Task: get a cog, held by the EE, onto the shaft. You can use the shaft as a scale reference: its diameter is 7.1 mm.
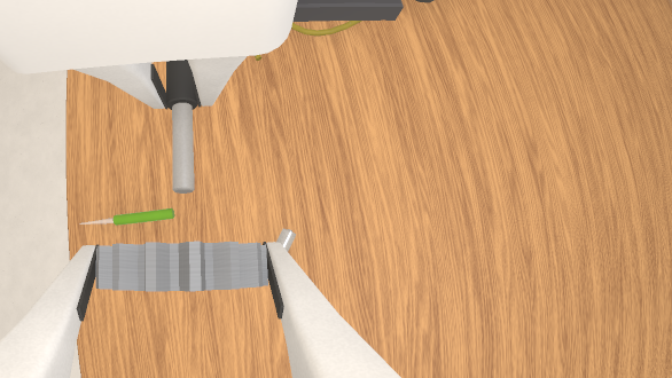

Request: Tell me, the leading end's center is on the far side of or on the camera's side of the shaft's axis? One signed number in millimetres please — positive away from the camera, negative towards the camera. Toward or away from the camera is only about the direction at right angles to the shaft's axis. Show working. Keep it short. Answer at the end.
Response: Leading end at [180, 249], shaft at [183, 191]
Gap along the axis ≈ 19.8 mm
Pushed straight on, it lands at [179, 185]
Its miss has a component of 5.6 px towards the camera
Scale that way ≈ 0.72 px/mm
Offset = 5.6 / 0.72 = 7.8 mm
Answer: -7.8
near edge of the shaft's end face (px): [183, 189]
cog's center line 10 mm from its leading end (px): [181, 282]
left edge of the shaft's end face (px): [174, 191]
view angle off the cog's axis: 86 degrees
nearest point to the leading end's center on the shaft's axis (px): [184, 251]
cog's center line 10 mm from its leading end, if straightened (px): [181, 282]
